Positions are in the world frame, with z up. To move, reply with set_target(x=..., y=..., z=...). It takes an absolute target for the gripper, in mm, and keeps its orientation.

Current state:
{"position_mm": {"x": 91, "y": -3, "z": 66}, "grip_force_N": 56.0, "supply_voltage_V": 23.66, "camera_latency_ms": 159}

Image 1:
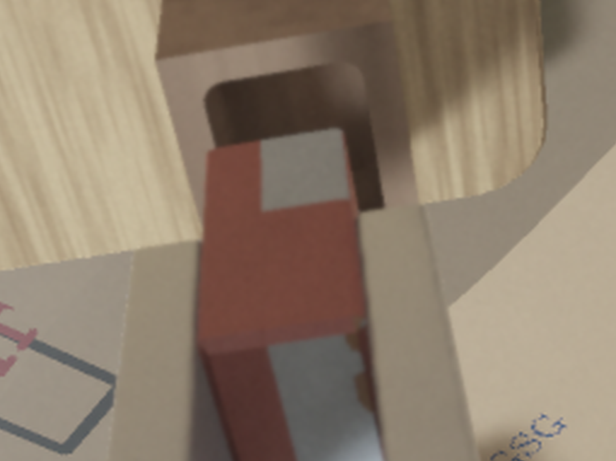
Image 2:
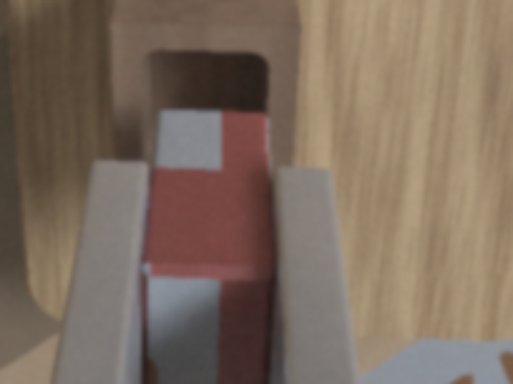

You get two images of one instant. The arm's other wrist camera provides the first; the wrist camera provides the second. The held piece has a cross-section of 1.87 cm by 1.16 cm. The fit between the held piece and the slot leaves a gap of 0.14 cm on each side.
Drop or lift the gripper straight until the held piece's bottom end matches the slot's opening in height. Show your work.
Now at {"x": 91, "y": -3, "z": 66}
Move by {"x": 0, "y": 0, "z": -8}
x: 91 + 0 = 91
y: -3 + 0 = -3
z: 66 - 8 = 58
Answer: set_target(x=91, y=-3, z=58)

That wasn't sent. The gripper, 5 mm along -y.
set_target(x=91, y=-8, z=66)

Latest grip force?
56.0 N
